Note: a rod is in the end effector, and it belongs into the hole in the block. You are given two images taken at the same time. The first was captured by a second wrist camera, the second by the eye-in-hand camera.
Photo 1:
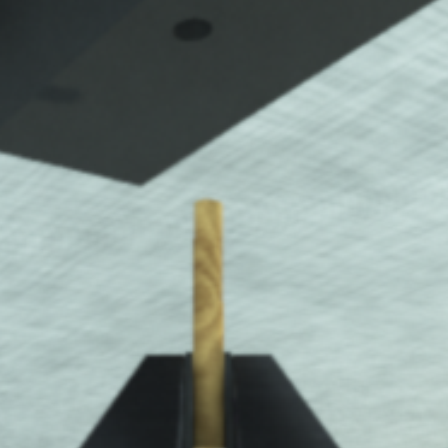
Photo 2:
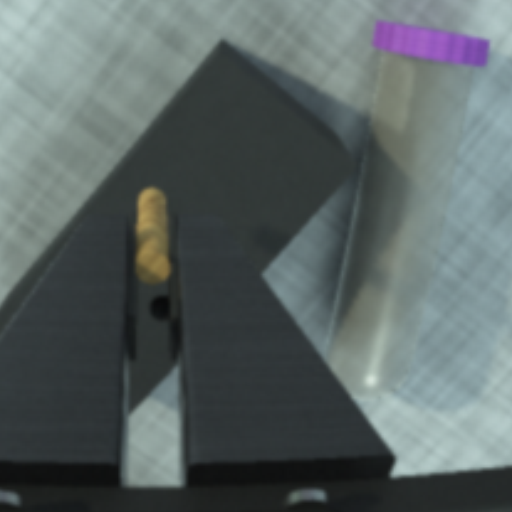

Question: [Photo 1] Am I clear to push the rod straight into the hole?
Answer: Not yet. Tilt the rod's tail end 5 degrees right, pivoting on its tip. Shift the rod 29 mm towards the camera. Then push it straight in.
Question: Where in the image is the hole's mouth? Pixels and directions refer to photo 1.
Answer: x=192, y=30
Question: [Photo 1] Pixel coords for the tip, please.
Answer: x=207, y=204
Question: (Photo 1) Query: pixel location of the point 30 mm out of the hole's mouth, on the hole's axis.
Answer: x=210, y=207
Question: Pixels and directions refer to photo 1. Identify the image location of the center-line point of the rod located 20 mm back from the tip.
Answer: x=208, y=314
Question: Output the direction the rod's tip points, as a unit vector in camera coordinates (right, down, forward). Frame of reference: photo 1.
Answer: [-0.01, -0.93, 0.36]
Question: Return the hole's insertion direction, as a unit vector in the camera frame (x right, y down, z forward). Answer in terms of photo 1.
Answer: [-0.10, -0.93, 0.37]
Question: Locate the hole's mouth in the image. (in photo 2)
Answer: x=163, y=308
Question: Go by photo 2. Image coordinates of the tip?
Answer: x=152, y=201
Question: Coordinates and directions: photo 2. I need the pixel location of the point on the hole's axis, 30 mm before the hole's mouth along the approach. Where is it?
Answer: x=151, y=363
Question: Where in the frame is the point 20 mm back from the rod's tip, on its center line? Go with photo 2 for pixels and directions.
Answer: x=152, y=228
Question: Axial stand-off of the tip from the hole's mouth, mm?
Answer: 17 mm
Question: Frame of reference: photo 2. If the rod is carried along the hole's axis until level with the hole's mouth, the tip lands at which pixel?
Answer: x=159, y=181
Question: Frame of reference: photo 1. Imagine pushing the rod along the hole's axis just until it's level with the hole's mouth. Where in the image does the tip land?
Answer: x=199, y=118
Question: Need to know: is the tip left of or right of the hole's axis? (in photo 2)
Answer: left
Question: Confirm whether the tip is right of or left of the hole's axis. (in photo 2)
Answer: left
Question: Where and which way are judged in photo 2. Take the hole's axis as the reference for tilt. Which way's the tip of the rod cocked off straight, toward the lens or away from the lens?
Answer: Away
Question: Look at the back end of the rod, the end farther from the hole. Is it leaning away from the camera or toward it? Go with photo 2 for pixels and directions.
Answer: Toward it
